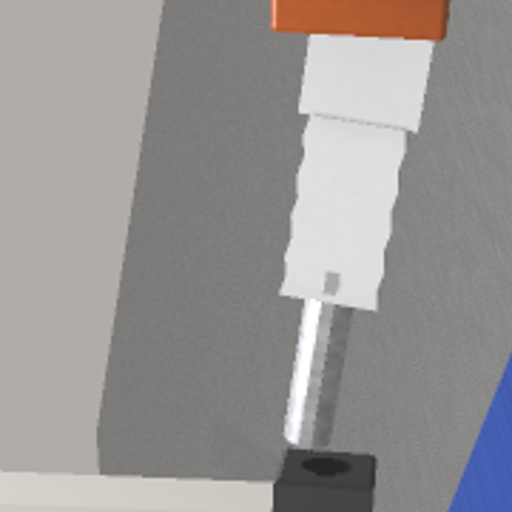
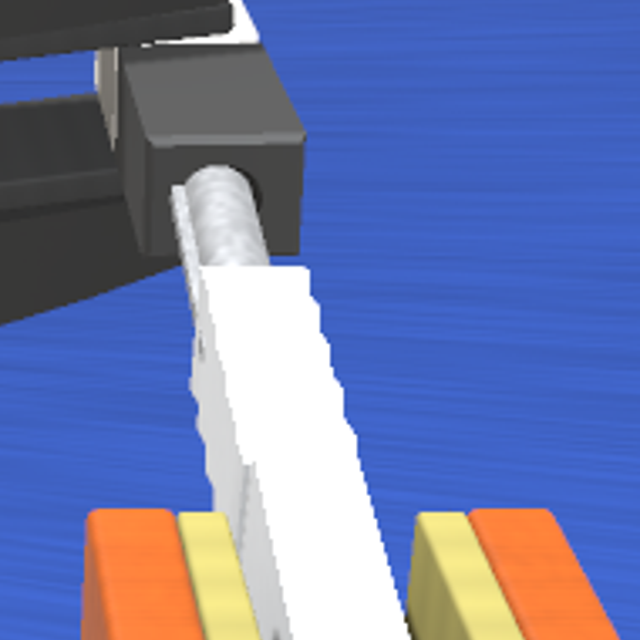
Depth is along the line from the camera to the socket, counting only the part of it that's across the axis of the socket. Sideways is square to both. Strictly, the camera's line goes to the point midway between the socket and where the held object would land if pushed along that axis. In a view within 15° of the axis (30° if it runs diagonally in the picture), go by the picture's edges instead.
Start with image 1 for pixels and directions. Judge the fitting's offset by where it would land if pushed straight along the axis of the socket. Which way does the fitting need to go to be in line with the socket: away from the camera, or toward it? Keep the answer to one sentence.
It needs to go away from the camera.
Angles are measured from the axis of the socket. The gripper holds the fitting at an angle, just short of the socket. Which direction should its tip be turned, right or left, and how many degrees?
Right, 6 degrees
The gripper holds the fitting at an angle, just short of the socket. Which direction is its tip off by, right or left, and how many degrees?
Left, 6 degrees
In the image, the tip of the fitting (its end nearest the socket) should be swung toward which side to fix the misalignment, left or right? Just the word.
right
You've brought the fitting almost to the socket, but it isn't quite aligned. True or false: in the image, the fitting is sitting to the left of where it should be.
True
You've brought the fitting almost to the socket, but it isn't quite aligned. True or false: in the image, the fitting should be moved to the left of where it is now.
False
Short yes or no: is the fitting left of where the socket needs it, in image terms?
Yes
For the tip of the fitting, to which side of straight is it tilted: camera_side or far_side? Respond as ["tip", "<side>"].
["tip", "far_side"]
